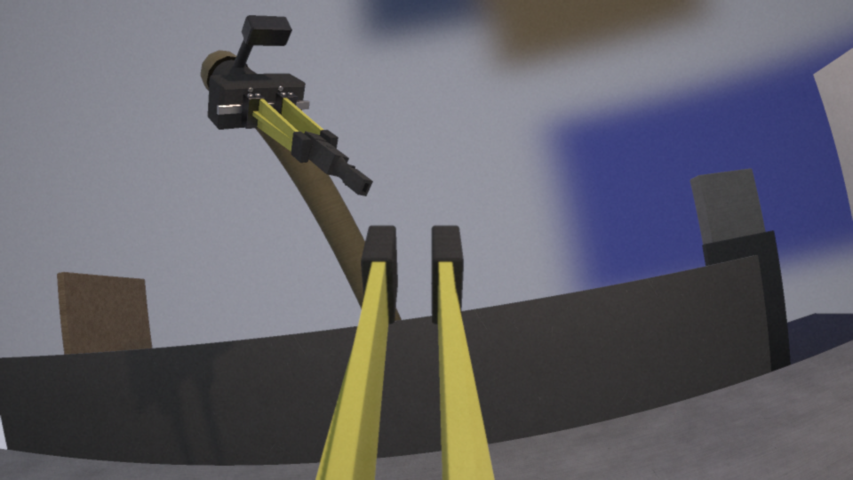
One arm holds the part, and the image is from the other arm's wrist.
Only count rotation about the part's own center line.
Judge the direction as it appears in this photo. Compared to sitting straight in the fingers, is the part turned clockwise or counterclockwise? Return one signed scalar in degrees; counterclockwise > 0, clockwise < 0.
-17
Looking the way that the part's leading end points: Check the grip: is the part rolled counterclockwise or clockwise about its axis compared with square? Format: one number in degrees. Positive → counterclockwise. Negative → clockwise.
17
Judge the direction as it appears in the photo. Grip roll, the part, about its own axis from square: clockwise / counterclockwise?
clockwise
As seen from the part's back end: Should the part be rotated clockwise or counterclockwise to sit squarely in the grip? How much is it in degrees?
clockwise, 17 deg
